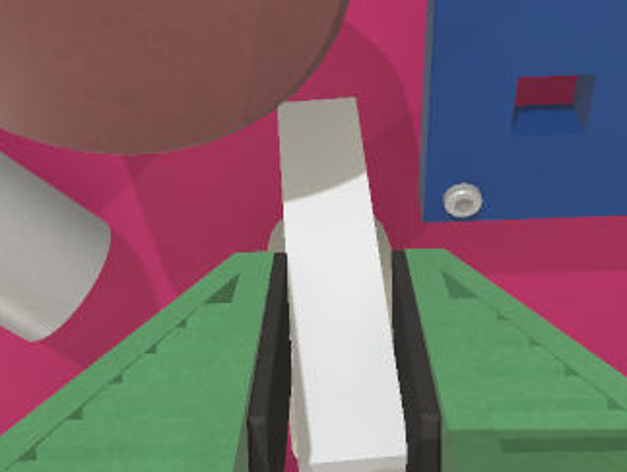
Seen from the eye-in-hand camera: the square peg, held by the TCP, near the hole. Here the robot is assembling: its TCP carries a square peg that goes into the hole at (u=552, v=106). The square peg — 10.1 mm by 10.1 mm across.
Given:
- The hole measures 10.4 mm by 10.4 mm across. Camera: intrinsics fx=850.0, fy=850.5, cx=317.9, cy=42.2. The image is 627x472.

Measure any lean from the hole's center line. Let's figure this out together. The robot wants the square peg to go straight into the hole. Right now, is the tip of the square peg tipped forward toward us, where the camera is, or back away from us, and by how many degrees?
Forward toward us, 8.9 degrees.
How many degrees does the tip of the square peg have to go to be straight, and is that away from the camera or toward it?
8.9°, away from the camera
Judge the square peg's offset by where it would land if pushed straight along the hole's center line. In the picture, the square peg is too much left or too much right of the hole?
Too much left
